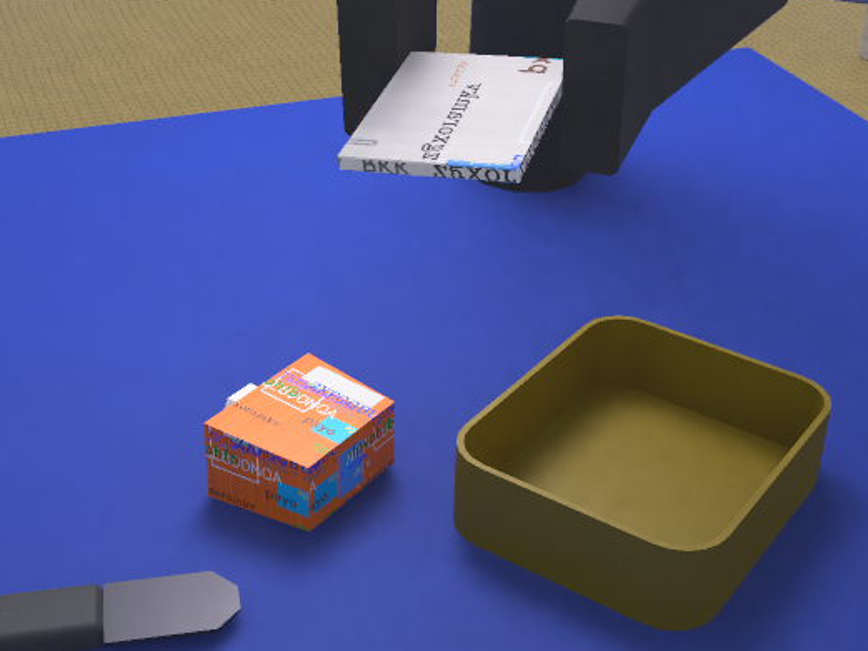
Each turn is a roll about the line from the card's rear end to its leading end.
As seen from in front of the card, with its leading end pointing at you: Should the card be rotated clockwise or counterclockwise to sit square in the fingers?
Clockwise
